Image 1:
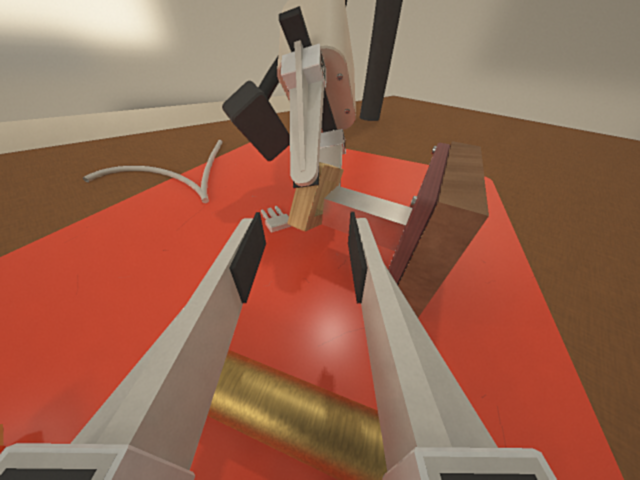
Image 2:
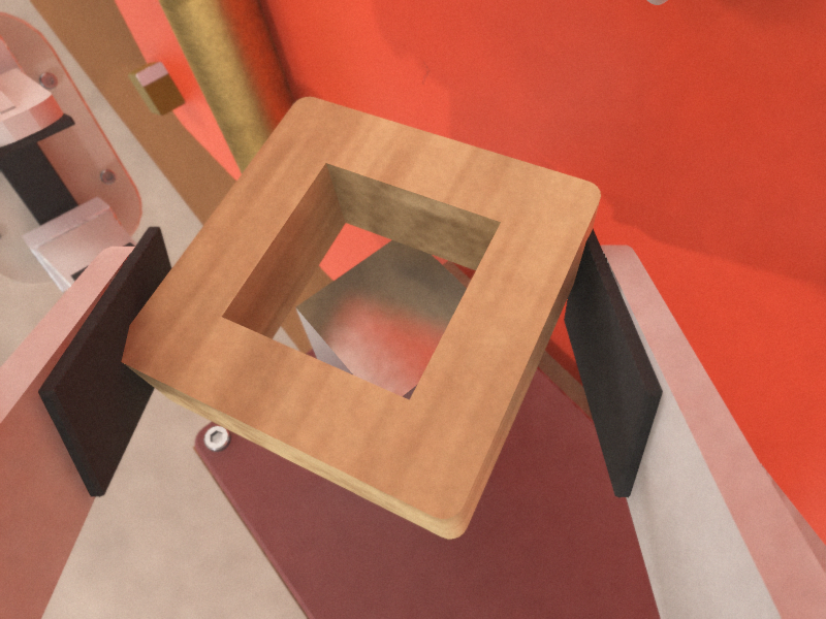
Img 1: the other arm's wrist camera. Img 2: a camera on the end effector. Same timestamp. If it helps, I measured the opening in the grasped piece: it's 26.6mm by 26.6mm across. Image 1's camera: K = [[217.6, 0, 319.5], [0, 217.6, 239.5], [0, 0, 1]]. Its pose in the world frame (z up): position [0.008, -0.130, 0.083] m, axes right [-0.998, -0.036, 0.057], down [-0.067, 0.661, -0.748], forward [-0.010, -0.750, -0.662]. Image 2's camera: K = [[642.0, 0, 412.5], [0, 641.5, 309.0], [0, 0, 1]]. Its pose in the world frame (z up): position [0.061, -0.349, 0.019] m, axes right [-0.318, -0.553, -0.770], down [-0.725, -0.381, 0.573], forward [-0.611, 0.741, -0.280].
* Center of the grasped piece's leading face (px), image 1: [325, 198]
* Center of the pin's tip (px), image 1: [329, 205]
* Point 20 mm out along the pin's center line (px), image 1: [307, 197]
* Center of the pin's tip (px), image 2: [396, 313]
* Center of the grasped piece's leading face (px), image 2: [379, 320]
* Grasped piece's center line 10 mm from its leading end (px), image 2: [369, 286]
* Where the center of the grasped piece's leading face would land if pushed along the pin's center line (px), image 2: [382, 333]
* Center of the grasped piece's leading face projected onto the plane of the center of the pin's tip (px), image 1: [330, 200]

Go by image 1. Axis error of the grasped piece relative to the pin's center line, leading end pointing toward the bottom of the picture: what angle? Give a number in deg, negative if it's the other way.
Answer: 2

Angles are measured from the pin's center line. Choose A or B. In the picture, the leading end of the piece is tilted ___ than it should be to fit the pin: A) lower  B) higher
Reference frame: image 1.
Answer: A

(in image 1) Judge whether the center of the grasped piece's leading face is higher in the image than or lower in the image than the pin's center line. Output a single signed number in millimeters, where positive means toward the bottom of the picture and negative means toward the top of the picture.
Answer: -4

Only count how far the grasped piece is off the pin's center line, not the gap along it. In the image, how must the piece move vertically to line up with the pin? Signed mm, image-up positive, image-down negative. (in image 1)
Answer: -4 mm

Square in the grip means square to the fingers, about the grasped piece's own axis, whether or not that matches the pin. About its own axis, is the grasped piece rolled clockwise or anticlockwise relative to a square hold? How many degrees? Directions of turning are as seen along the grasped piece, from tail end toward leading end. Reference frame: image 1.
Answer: 26° clockwise

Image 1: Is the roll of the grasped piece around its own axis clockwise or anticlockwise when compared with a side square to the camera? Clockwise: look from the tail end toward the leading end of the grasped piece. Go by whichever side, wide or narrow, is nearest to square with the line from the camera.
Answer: Clockwise

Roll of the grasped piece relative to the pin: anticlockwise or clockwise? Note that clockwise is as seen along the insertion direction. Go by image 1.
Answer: Anticlockwise

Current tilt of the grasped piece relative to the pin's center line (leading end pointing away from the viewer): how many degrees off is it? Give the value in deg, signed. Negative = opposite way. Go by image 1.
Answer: 3

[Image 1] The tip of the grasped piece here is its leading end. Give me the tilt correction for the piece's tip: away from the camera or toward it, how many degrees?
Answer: Toward the camera, 3°

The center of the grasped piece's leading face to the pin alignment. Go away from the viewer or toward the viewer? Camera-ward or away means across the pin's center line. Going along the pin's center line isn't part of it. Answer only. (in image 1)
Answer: Away

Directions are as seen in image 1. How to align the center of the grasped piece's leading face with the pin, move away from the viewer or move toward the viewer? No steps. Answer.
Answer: Away

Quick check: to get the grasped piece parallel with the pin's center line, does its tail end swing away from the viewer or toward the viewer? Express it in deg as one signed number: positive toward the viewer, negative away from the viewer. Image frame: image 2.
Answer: -1
